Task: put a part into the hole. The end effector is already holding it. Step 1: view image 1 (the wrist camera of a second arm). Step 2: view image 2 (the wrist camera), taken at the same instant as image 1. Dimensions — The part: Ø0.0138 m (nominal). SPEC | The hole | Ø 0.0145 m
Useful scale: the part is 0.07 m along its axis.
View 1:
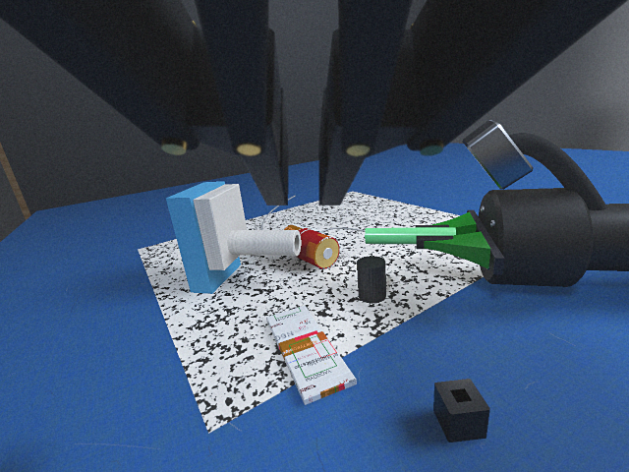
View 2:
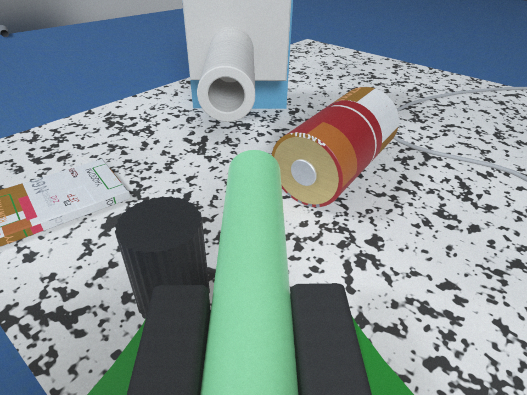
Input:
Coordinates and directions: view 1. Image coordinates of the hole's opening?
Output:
[297, 243]
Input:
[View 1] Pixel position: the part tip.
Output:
[365, 235]
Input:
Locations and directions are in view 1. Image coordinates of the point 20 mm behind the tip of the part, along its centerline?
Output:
[389, 236]
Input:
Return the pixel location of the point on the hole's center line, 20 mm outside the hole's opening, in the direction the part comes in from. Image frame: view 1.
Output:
[319, 243]
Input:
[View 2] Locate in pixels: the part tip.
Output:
[254, 172]
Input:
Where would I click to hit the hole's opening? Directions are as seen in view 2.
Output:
[226, 95]
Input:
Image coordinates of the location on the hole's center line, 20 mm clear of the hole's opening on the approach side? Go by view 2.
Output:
[223, 117]
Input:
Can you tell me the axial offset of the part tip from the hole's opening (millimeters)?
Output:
59.2
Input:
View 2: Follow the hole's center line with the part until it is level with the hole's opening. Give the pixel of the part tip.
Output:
[252, 89]
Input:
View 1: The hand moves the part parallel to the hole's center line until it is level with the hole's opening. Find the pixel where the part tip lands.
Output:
[300, 235]
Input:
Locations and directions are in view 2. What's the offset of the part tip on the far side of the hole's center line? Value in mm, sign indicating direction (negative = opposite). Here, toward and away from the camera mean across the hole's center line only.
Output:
-3.5
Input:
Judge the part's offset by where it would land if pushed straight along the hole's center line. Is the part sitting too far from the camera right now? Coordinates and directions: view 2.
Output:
No
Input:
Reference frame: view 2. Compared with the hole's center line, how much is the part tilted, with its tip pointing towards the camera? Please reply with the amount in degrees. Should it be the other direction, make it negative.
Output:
0
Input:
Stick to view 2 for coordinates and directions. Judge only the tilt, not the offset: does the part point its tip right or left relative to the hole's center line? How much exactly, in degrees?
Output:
1° right
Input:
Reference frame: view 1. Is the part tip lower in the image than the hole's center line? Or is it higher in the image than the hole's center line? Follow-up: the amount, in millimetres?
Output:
6.6 mm higher
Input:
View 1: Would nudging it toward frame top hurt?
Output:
Yes
